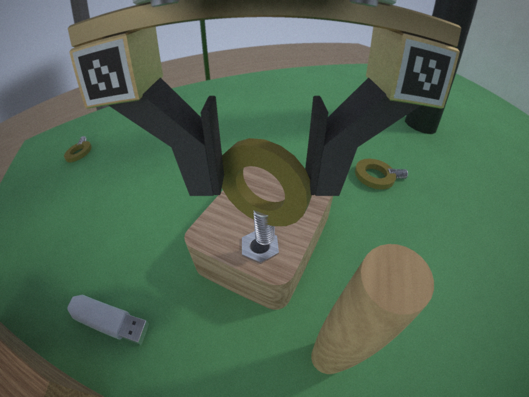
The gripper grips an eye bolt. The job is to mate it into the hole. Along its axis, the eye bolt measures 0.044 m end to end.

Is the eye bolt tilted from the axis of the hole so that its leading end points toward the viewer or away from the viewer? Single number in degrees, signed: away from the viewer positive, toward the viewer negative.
0
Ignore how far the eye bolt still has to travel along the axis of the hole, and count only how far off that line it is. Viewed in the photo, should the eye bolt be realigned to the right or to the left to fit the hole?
Left
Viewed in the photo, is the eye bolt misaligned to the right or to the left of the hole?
Right
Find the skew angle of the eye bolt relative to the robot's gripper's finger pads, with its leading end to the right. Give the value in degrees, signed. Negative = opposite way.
1
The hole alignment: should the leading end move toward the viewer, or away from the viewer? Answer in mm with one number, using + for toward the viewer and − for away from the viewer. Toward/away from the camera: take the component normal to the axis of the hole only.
-3
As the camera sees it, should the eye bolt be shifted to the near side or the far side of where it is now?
the far side
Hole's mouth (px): [259, 244]
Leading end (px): [264, 237]
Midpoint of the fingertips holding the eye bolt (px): [264, 184]
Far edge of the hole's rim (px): [259, 237]
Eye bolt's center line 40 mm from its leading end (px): [261, 154]
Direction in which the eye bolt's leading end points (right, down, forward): [0.03, 0.73, 0.68]
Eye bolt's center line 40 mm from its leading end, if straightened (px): [263, 154]
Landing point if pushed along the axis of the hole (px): [265, 250]
